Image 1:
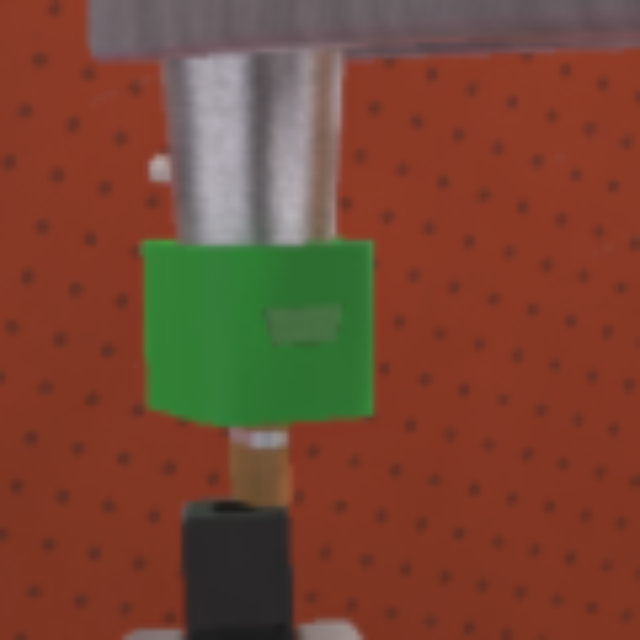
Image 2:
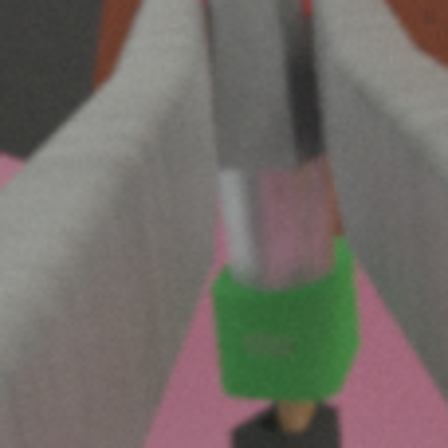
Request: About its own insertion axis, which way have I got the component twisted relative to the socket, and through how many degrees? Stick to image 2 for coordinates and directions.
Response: Counterclockwise, through 23 degrees.
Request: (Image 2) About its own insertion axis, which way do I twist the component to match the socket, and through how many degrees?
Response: Clockwise, through 23 degrees.
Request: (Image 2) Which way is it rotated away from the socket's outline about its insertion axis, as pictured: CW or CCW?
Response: CCW
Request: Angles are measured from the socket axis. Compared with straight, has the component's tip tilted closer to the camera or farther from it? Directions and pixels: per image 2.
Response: Farther from the camera.
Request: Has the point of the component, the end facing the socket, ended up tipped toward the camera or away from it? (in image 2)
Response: Away from it
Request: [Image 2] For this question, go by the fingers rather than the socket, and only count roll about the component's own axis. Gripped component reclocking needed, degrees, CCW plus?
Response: +16°
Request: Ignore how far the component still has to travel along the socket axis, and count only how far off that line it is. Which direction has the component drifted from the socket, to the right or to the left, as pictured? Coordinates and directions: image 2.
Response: It has drifted to the right.
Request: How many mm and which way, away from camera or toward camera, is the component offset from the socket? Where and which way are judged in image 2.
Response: 1.0 mm toward the camera.
